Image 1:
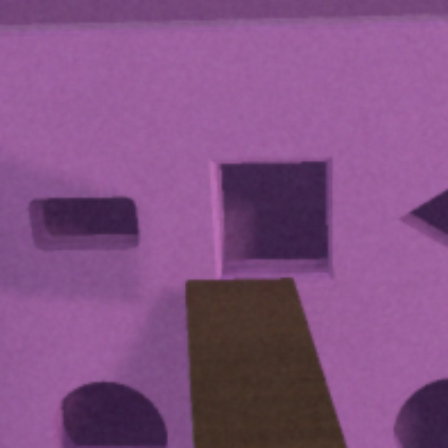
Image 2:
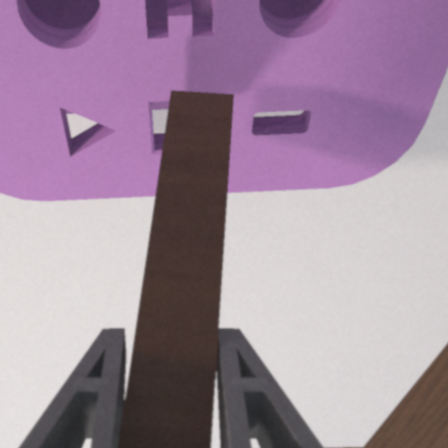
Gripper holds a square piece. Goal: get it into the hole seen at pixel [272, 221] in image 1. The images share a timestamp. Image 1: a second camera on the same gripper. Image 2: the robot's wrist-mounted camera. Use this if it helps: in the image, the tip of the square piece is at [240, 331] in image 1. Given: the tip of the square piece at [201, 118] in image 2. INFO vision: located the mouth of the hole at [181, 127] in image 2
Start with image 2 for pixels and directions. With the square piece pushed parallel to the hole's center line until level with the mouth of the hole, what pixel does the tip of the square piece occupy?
[198, 87]

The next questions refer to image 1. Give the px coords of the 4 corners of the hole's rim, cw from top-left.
[215, 164], [326, 162], [327, 274], [221, 276]

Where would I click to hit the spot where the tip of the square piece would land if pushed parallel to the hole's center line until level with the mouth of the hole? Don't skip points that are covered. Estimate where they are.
[246, 303]

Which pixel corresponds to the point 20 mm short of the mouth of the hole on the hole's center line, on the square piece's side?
[263, 269]

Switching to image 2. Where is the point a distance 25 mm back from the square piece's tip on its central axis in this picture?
[192, 201]

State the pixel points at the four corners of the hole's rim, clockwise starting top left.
[151, 103], [211, 101], [209, 149], [154, 152]

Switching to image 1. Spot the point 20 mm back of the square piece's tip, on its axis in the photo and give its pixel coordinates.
[250, 392]

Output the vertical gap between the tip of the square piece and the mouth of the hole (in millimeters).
10.5

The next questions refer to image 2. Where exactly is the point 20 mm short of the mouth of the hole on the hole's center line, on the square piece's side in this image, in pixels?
[185, 186]

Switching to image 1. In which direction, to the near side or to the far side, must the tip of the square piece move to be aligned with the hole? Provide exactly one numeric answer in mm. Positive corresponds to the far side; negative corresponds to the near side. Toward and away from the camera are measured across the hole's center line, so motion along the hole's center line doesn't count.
-11.1

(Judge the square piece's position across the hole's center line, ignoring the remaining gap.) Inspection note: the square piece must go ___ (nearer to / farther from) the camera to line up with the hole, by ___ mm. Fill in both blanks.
Nearer to, 11.1 mm

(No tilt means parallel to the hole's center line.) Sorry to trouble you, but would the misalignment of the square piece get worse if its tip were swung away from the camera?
Yes
